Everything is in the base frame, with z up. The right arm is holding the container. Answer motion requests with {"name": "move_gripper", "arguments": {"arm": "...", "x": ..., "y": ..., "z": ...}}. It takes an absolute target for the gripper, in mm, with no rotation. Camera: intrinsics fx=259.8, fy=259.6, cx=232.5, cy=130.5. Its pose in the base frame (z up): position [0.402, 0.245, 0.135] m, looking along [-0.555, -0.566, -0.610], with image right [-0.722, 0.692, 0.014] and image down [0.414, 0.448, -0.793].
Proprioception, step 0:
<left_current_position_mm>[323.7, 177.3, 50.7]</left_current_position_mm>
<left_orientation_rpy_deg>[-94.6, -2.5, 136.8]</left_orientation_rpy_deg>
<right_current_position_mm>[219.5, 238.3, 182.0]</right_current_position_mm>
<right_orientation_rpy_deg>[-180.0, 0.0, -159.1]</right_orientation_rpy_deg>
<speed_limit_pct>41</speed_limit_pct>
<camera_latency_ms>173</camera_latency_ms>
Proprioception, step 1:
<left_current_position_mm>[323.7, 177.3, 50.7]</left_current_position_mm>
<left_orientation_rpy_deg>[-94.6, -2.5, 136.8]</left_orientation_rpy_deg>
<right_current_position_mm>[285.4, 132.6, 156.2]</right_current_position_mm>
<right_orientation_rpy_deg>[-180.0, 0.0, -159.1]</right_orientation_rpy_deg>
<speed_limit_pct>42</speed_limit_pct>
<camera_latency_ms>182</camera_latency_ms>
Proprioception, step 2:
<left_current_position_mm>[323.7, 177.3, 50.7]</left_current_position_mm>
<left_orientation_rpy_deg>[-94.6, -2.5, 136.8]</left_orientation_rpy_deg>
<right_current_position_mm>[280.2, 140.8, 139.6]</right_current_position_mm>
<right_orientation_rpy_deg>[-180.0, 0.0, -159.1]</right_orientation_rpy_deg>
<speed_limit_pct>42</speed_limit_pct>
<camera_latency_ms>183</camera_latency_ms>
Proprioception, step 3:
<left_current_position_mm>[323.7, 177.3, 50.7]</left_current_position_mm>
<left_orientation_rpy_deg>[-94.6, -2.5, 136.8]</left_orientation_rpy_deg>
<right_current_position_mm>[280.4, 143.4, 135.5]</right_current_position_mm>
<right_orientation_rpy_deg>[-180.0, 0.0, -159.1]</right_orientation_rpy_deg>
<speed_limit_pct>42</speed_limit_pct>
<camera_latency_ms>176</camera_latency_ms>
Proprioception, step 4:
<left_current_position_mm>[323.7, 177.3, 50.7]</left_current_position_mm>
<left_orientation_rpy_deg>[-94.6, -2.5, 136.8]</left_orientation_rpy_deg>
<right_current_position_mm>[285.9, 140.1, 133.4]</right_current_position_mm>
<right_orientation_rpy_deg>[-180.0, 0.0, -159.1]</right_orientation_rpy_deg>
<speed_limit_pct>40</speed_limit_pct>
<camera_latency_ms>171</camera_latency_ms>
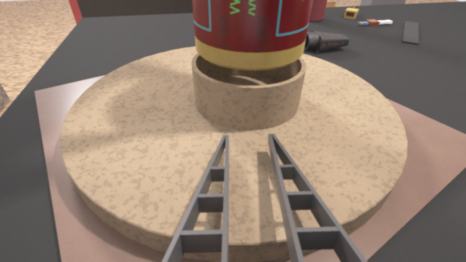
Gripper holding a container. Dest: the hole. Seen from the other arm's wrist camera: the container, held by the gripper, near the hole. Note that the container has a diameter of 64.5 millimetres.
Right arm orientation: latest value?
[-180.0, 0.0, -159.1]

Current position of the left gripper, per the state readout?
[323.7, 177.3, 50.7]

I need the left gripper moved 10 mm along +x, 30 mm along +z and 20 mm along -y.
{"name": "move_gripper", "arguments": {"arm": "left", "x": 333.7, "y": 157.3, "z": 80.7}}
